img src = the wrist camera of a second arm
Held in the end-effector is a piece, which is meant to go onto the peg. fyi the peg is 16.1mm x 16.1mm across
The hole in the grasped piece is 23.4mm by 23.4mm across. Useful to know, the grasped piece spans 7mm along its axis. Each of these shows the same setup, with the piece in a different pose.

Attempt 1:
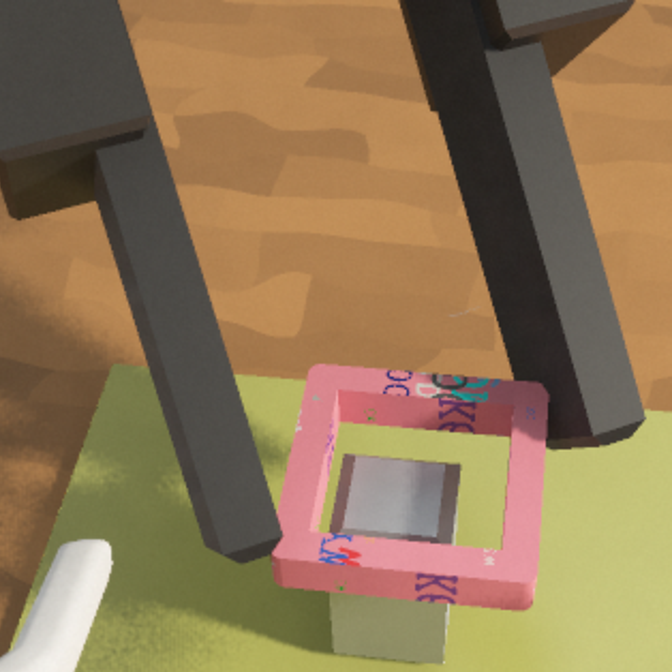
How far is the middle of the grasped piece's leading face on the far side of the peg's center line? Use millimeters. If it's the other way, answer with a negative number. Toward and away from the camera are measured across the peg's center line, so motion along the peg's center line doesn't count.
0

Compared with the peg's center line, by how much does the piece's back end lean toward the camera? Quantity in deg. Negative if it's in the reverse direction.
1

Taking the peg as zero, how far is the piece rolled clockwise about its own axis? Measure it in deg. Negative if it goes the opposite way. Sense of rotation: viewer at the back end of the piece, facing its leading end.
0

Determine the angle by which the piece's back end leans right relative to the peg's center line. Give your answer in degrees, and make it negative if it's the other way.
0

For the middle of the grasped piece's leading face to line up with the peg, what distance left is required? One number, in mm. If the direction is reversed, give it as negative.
3

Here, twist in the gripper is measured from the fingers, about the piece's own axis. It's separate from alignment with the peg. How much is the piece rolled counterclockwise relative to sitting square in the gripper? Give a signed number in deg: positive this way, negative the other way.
-29
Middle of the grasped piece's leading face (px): [415, 497]

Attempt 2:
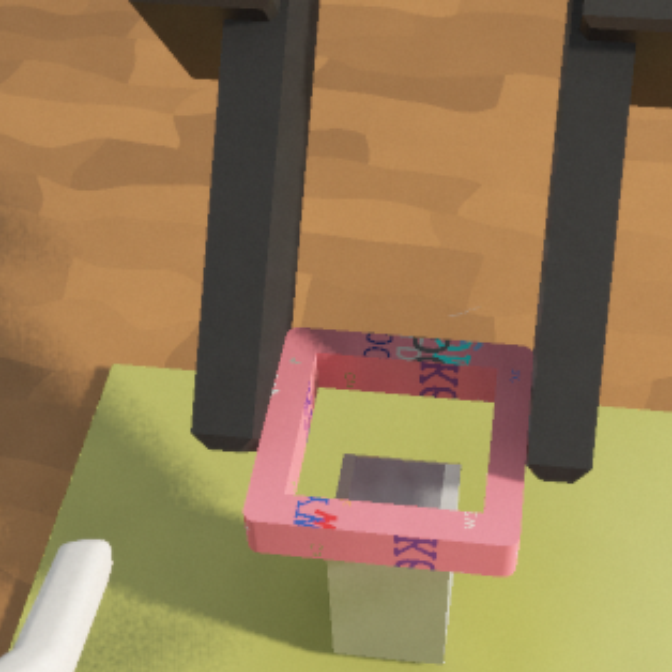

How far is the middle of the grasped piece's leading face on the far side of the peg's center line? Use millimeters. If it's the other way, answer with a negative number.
0

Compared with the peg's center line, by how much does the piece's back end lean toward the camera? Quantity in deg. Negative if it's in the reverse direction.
0

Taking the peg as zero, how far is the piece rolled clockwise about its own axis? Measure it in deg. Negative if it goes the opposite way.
0

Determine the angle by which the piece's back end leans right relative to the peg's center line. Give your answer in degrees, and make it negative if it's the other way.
0

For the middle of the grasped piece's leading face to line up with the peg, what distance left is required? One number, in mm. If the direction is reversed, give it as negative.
0

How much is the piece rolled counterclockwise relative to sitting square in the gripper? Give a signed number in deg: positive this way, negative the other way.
0
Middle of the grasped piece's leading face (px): [395, 462]

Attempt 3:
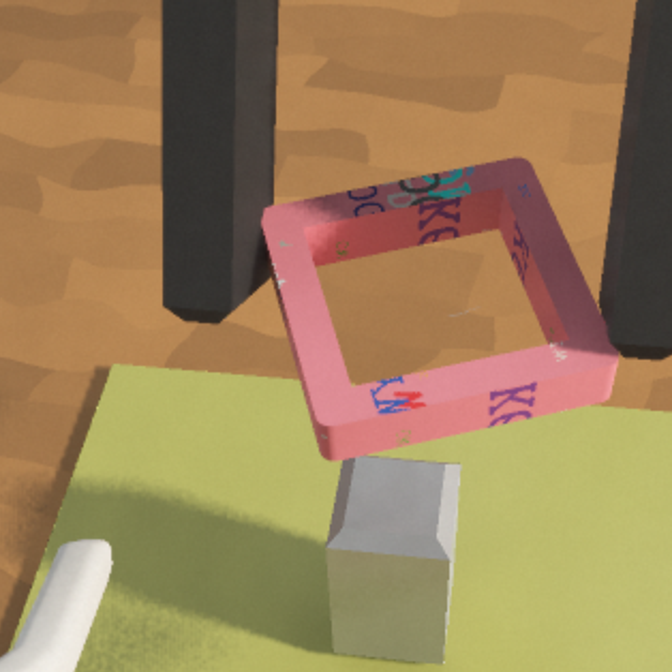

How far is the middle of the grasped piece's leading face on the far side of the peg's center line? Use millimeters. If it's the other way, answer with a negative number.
2

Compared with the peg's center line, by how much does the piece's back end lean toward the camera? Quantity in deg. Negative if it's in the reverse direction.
5

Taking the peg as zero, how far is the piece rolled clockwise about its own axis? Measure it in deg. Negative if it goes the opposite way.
-21

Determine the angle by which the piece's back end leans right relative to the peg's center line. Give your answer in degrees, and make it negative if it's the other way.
-1

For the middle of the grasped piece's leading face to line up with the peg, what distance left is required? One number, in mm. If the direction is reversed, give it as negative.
4

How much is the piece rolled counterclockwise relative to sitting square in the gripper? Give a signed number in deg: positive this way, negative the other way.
21
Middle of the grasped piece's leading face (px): [430, 321]

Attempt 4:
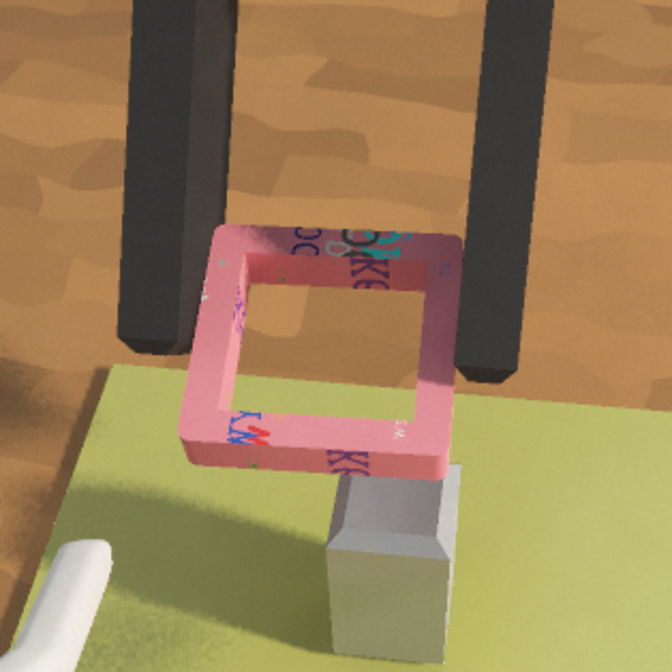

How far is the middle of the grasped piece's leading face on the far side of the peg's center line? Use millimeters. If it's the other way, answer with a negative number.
11

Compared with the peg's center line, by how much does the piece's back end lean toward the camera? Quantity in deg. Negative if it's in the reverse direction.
11

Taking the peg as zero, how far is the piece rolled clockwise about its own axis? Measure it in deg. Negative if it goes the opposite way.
-2

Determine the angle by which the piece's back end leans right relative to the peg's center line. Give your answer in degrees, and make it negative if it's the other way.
-2

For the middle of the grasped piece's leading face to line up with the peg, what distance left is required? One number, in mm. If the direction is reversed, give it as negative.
-8

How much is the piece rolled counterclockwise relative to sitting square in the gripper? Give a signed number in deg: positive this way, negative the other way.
2
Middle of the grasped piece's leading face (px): [329, 362]

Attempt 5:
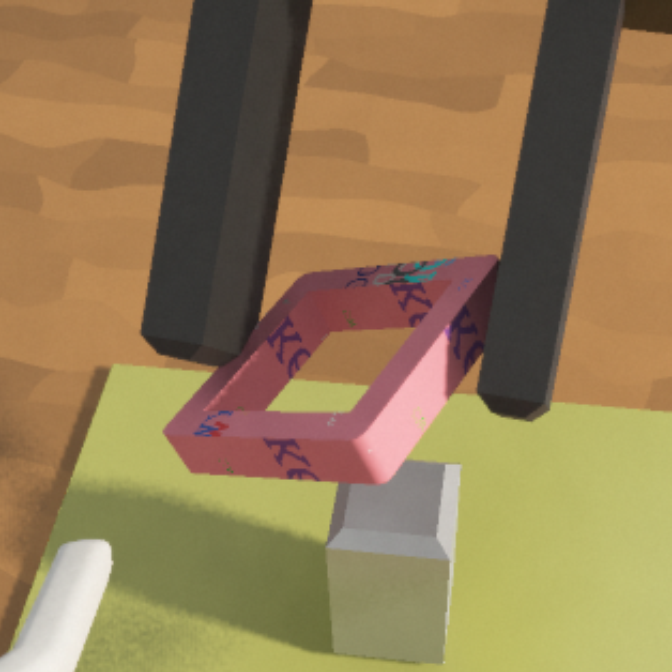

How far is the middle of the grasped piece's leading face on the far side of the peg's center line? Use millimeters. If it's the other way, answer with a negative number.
2

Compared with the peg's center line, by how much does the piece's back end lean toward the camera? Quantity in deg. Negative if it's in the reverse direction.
-15

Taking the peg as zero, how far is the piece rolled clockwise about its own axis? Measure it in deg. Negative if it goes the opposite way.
23

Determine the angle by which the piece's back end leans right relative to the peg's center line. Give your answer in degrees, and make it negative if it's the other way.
-24

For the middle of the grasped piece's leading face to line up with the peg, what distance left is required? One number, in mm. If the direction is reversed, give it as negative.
-5

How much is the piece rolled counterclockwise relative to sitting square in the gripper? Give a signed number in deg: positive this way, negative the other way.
-18
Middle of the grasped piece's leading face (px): [351, 388]

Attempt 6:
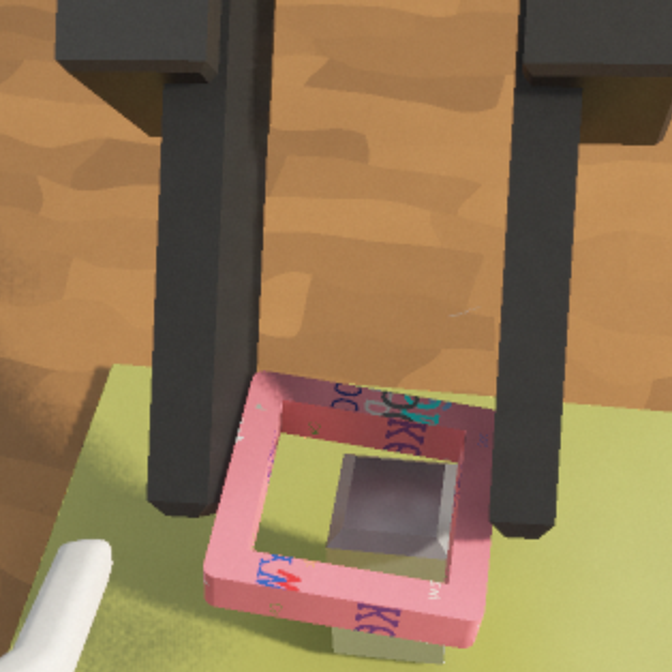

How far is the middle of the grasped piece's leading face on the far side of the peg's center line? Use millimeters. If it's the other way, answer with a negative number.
-7

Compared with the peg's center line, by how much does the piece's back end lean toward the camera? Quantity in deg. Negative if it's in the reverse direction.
1

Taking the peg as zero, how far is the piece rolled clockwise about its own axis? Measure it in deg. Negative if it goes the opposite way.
0

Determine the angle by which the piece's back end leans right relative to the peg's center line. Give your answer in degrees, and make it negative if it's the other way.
7

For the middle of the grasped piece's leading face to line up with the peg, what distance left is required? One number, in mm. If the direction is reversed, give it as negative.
-5

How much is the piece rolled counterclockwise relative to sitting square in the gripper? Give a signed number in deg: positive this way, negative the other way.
0
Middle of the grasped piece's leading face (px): [356, 519]

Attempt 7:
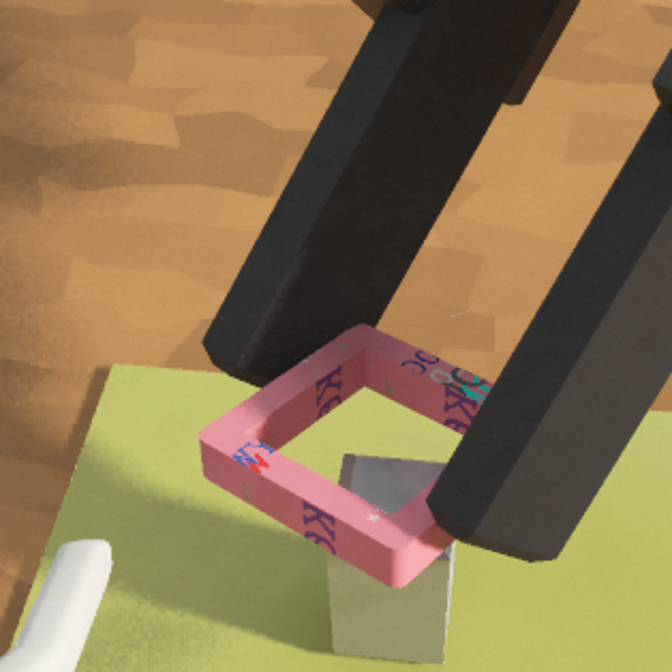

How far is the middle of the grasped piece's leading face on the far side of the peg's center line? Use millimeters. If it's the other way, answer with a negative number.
1

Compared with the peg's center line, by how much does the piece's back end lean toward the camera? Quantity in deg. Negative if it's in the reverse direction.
-10

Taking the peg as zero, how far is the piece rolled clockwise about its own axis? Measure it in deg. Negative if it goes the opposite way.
32

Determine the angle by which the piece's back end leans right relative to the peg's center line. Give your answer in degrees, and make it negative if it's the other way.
1

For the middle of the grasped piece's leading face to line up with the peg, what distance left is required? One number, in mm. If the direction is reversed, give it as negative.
-2

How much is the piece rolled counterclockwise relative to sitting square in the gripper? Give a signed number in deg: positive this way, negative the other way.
9
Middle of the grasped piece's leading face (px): [377, 464]

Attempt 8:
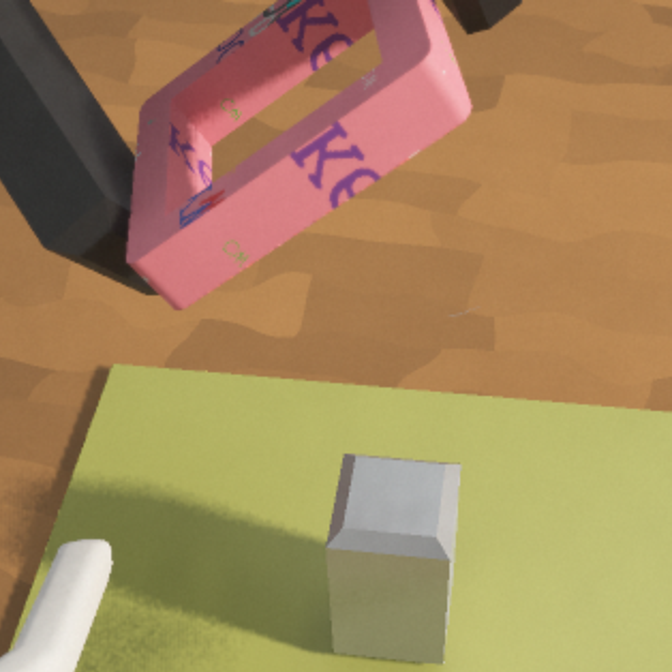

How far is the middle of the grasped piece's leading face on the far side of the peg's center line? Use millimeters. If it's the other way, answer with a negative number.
1

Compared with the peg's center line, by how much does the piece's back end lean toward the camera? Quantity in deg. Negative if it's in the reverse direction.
-6

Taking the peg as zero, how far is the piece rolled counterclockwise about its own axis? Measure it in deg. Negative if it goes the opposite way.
16

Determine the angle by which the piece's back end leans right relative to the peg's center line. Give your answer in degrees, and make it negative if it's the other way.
-33

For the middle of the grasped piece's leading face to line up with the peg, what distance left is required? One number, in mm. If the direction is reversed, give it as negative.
-9

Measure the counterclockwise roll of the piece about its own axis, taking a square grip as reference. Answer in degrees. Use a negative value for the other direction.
-10
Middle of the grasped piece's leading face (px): [306, 135]
